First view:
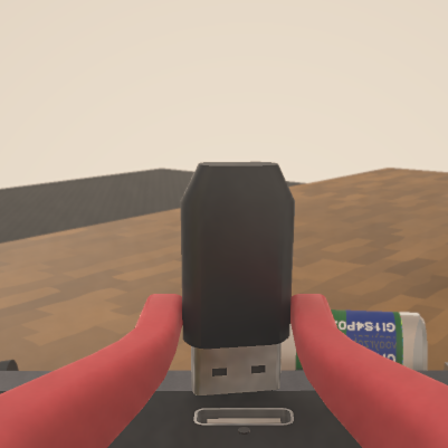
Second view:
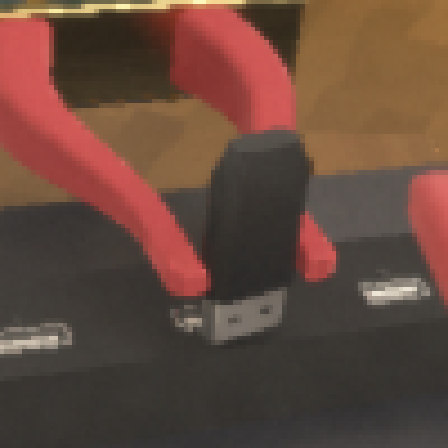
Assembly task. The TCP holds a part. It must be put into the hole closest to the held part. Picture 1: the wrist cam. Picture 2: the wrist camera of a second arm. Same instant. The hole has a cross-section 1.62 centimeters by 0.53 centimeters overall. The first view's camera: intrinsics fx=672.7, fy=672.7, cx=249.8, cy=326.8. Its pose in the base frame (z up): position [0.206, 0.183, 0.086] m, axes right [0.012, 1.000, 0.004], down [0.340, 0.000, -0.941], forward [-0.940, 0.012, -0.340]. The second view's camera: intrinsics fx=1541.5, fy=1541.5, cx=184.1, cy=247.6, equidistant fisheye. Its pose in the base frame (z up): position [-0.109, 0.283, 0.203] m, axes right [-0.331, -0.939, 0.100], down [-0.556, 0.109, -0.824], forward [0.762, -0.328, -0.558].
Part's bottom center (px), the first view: [235, 388]
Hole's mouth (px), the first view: [243, 416]
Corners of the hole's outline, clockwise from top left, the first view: [197, 409], [289, 409], [291, 423], [196, 423]
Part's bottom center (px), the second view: [240, 326]
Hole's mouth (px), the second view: [218, 314]
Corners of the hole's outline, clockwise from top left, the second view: [173, 311], [252, 300], [263, 317], [182, 328]
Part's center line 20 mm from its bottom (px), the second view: [252, 236]
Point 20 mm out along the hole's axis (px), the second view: [230, 225]
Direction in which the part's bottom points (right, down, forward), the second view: [-0.09, 0.82, 0.56]
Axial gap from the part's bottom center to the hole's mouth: 2.1 mm
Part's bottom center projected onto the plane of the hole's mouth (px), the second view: [238, 335]
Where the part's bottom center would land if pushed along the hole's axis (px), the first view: [235, 398]
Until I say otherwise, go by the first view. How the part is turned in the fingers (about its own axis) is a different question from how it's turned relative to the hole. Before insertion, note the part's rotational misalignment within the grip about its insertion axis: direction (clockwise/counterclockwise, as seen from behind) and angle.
Counterclockwise, 12°
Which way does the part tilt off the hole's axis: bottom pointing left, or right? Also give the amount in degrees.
1° left
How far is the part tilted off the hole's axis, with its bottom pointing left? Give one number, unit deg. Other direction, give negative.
+1
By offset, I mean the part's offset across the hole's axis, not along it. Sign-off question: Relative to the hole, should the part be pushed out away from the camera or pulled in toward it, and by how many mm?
In toward the camera, 7.1 mm
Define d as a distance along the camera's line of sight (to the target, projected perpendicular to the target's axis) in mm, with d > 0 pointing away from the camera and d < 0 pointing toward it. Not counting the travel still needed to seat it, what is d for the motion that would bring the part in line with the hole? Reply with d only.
-7.1
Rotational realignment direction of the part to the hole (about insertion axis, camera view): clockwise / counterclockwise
clockwise
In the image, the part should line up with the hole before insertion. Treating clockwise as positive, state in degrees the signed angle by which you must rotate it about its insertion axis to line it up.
+12°
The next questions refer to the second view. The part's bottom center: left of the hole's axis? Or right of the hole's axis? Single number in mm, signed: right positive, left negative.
+4.4
